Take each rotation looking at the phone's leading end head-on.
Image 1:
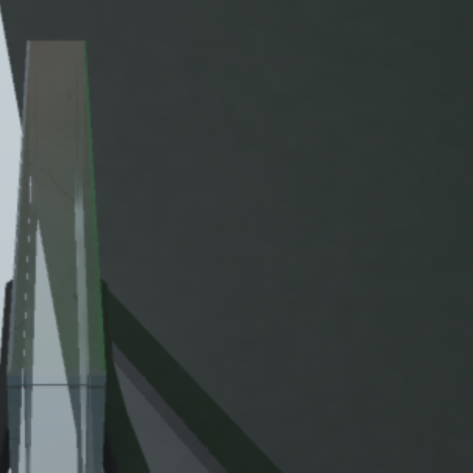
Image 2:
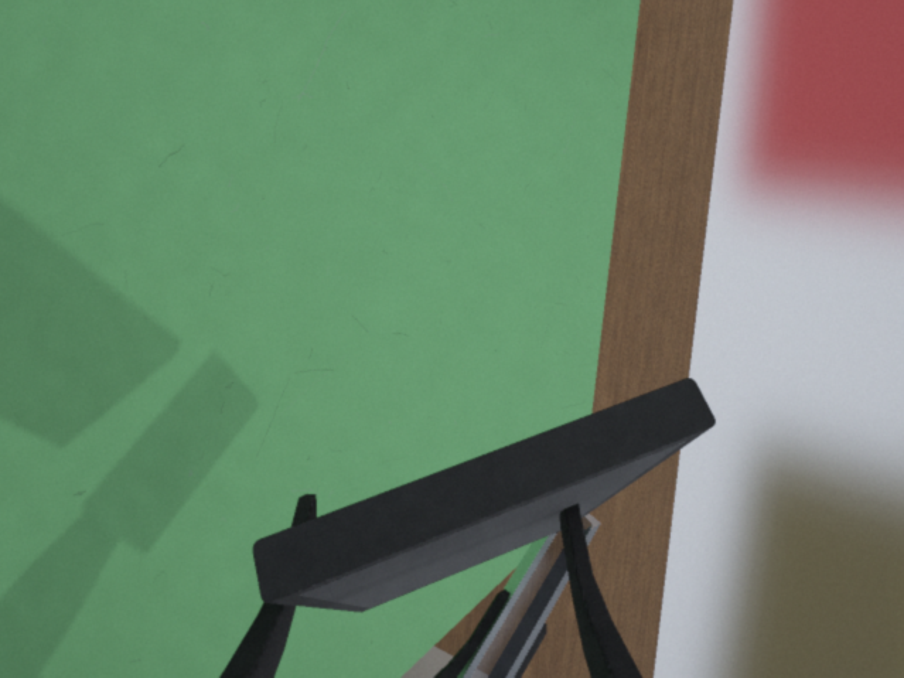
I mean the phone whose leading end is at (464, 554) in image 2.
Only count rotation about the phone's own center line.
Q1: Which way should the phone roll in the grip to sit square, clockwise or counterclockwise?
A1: counterclockwise
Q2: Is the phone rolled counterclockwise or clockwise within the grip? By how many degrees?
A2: clockwise, 21 degrees
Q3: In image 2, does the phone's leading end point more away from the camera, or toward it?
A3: away
